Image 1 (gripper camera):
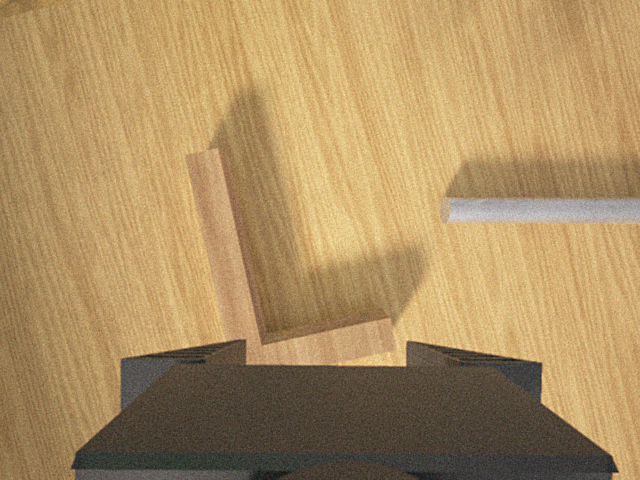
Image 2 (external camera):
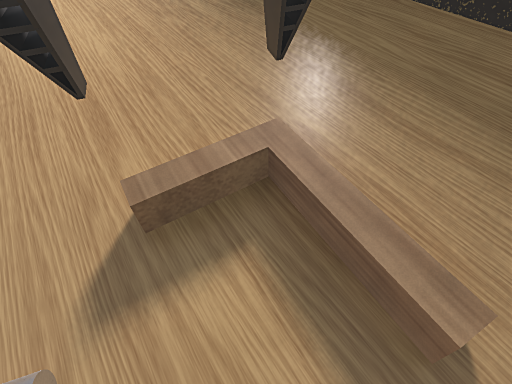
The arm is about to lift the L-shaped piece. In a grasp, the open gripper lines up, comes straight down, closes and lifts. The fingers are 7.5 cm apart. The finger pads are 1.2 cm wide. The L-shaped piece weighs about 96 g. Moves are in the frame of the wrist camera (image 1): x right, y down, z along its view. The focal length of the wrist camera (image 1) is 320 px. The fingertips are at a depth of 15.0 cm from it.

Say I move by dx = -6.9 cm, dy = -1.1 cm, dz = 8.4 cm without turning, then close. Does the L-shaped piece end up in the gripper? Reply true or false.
true

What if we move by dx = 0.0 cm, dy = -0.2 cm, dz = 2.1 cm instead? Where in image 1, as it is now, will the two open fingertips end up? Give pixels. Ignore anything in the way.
(255, 333) and (395, 334)

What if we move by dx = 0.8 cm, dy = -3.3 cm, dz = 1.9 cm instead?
(269, 276) and (411, 277)

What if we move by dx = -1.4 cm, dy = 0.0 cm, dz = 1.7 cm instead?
(226, 340) and (370, 341)

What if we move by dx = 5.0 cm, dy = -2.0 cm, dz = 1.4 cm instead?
(350, 301) and (495, 303)

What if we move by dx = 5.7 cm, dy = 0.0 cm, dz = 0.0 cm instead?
(369, 351) and (528, 352)

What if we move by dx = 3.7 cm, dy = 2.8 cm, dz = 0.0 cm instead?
(325, 410) and (484, 411)

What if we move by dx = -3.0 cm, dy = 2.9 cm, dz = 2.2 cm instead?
(200, 390) and (340, 391)
